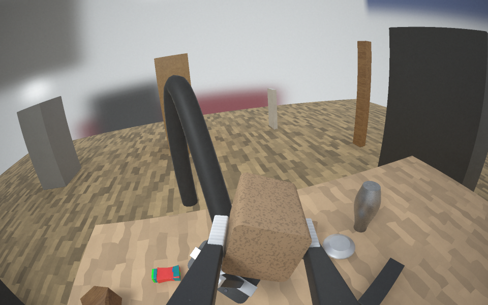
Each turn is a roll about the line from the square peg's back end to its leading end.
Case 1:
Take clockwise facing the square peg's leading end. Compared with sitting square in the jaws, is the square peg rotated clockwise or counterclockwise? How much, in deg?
counterclockwise, 12°
